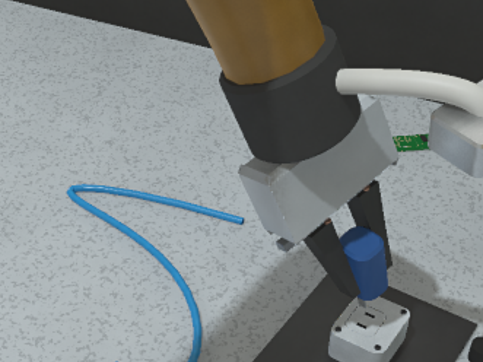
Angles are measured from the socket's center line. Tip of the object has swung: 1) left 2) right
2
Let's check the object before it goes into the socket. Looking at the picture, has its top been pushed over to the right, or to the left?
Left
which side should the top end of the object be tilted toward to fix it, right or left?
right
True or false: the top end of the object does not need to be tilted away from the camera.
False
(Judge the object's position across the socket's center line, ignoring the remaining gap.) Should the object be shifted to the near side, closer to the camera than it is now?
Yes
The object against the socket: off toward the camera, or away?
away
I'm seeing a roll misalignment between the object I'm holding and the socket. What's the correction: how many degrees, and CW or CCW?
17° CCW
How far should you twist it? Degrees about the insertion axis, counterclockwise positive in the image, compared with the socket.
+17
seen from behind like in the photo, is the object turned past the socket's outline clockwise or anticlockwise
clockwise
